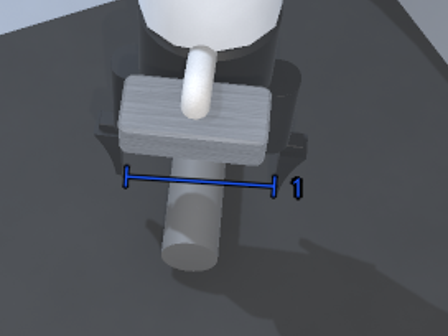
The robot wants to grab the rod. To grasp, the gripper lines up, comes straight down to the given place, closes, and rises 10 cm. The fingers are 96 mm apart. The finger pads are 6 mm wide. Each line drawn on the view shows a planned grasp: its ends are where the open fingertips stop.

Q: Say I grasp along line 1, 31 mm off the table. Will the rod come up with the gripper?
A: No
